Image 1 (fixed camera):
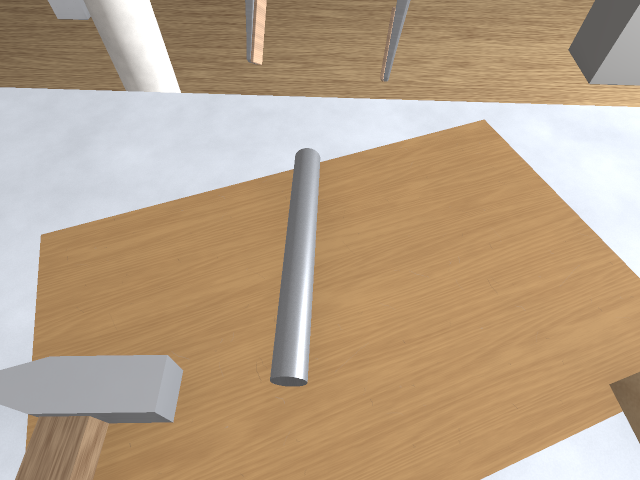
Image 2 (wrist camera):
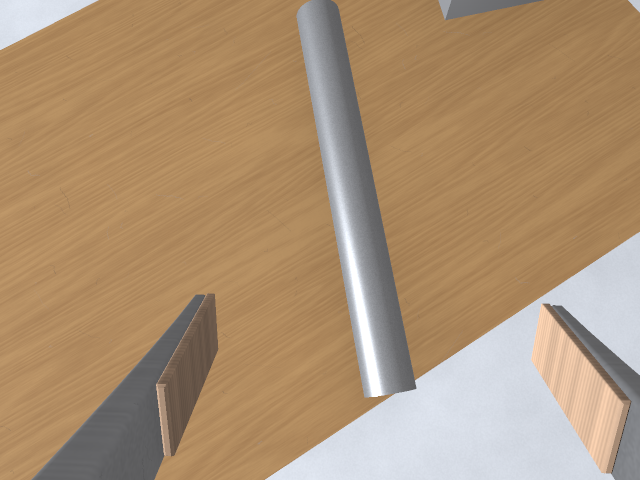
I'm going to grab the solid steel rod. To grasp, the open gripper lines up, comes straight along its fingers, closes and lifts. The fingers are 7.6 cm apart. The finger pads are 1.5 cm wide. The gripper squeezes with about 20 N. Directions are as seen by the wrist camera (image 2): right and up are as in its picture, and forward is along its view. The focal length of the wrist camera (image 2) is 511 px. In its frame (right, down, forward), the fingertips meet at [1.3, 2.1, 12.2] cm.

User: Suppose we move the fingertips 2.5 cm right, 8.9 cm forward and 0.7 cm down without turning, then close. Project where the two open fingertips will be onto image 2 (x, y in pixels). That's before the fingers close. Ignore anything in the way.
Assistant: [319, 303] and [503, 308]

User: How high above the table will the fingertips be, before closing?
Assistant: 0.9 cm

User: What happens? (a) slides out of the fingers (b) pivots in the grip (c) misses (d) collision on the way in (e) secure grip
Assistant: b
